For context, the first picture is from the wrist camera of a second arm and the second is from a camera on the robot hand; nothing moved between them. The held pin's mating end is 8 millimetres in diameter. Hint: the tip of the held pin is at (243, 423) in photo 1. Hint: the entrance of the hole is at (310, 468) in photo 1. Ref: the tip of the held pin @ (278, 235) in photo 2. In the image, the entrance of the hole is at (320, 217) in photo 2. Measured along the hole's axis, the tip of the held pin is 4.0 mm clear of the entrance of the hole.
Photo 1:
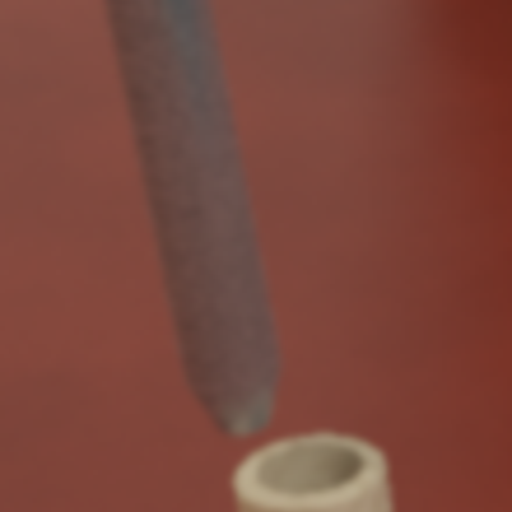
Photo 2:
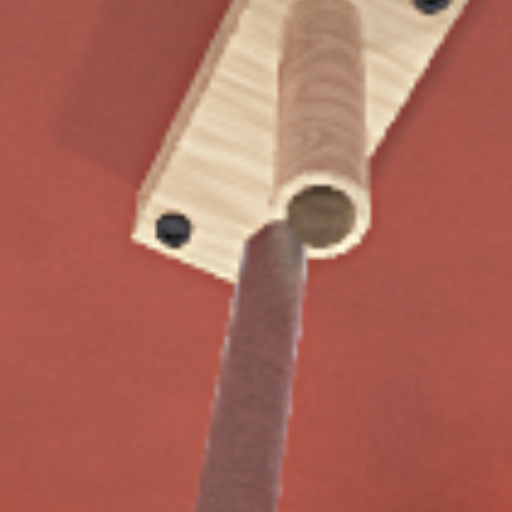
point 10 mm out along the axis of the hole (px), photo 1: (295, 358)
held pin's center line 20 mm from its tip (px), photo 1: (197, 197)
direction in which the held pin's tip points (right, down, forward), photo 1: [0.12, 0.88, 0.46]
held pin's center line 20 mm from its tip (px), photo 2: (262, 335)
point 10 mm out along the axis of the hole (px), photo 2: (320, 264)
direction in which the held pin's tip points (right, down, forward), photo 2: [0.12, -0.72, 0.68]
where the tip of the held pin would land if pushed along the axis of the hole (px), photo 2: (278, 216)
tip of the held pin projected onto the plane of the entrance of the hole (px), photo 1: (249, 466)
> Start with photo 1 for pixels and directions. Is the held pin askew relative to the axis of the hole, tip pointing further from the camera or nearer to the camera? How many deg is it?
nearer, 1°
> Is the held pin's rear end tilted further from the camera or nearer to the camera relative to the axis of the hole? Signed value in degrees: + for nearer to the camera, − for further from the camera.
-1
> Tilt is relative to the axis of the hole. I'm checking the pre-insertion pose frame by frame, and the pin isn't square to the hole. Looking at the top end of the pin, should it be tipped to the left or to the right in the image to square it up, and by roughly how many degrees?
To the right, about 3°
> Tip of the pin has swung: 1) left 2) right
2
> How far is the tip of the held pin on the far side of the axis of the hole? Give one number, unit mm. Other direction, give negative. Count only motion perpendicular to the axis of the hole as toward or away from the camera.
1.7
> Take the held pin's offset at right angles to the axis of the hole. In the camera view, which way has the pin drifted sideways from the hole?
To the left
